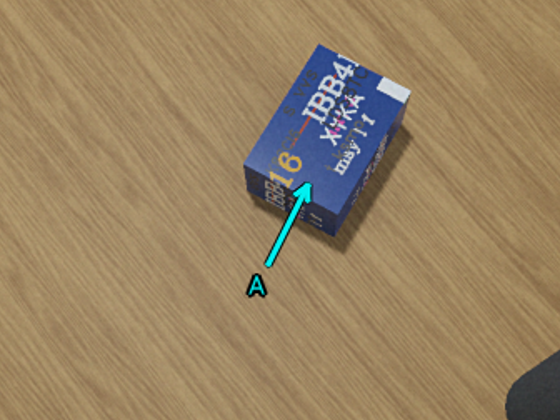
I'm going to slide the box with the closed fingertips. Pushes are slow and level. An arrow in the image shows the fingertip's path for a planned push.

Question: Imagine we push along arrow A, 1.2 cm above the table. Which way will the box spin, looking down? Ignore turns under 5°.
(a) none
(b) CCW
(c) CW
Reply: a

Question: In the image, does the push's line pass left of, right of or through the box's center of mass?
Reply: Through it

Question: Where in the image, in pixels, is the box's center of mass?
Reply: (326, 142)

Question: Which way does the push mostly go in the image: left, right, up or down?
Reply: up
